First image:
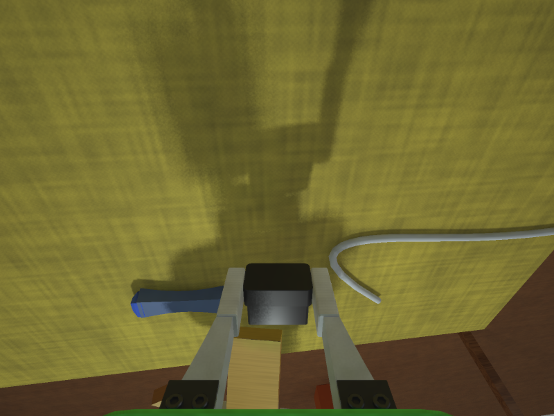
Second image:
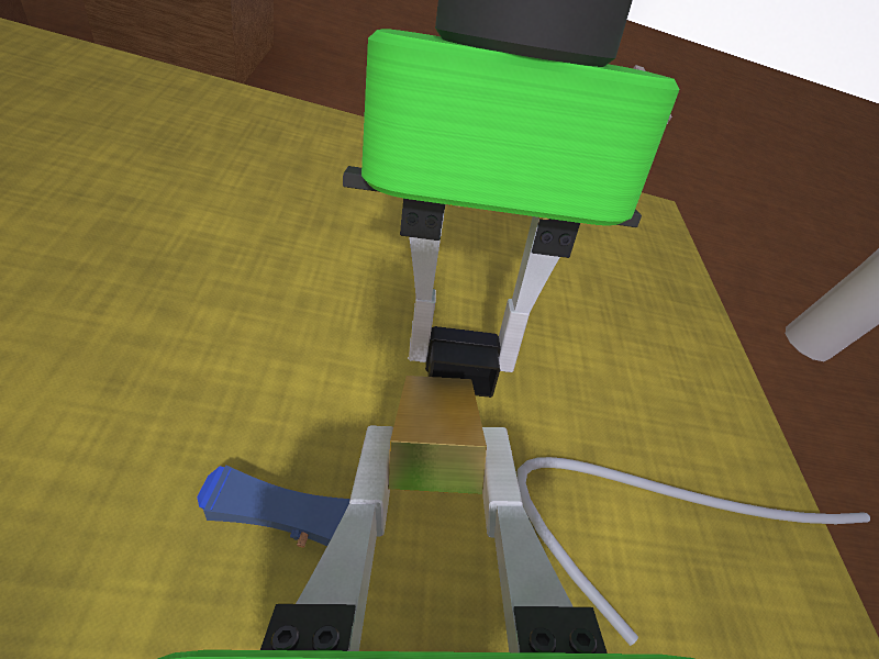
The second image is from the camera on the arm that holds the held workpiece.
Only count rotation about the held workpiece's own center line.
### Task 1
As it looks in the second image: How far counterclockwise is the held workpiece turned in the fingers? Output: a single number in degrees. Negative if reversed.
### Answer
-3

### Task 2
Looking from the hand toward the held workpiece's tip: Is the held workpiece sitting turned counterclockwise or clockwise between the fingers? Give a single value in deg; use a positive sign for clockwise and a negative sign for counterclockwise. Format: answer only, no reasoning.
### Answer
3

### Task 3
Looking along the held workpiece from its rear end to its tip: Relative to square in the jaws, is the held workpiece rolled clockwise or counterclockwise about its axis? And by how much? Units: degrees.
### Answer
Clockwise, 3°

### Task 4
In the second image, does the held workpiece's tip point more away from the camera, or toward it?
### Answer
Away
